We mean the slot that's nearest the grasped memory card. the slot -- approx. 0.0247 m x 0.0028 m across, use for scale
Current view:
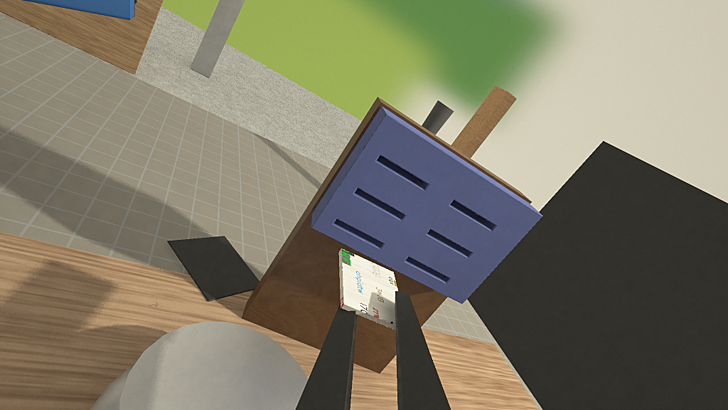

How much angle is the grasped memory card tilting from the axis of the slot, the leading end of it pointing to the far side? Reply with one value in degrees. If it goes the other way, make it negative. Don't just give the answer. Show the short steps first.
If it were straight, the grasped memory card would be seen about 35° from end-on
It's seen about 35° from end-on
Its rear end leans 35 - 35 = 0°
So: 0
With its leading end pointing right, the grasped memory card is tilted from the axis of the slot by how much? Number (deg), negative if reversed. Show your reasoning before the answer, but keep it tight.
Leading end at [366, 262]
30 mm back along its center line: [374, 315]
If it were straight, that would be at [374, 315]
The difference has a component of 0.0 px left
At about 3.1 px/mm, that's 0.0 / 3.1 = 0.0 mm
Its rear end leans asin(0.0 / 30) = 0° that way
So: 0
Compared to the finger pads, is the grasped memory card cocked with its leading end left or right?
Left
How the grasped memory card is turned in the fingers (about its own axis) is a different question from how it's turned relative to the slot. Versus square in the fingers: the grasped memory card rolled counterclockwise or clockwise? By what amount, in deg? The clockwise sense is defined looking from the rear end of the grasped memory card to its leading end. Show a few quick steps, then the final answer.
Across its leading end, its midline runs from [340, 249] to [392, 273]
Square in the fingers, that would run from [336, 263] to [396, 260]
So it's rolled about 31° clockwise
So: 31° clockwise
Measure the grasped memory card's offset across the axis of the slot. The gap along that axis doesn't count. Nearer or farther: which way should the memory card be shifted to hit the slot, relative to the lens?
Nearer
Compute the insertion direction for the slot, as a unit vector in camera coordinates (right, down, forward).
[-0.08, -0.43, 0.90]
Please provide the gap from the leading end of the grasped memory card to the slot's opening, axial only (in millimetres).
20.1
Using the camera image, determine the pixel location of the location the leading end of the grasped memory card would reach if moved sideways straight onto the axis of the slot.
[362, 260]
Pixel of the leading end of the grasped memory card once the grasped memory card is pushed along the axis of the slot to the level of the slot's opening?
[362, 236]
